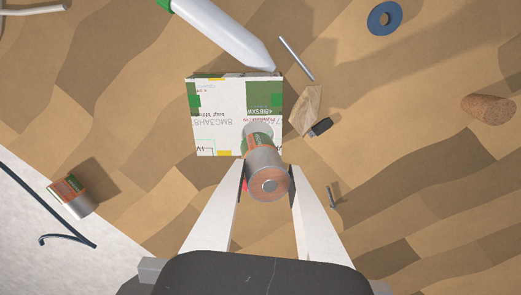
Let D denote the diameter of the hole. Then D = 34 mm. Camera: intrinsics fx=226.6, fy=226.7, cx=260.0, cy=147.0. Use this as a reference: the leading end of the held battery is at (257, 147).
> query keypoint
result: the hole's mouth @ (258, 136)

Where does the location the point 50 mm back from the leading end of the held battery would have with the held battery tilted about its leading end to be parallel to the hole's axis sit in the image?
(254, 175)
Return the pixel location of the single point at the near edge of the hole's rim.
(259, 121)
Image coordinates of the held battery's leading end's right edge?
(273, 147)
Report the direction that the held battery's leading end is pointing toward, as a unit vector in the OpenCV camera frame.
[-0.16, -0.46, 0.87]
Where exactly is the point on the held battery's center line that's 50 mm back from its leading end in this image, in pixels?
(266, 176)
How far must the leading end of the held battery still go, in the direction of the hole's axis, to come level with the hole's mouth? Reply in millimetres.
Hard to tell at this size: roughly 8 to 33 mm. A closer look would help.
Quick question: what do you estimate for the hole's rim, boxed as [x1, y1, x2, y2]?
[242, 121, 274, 150]
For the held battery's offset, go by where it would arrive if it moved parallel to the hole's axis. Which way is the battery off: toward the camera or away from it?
Away from the camera, 1.7 mm.
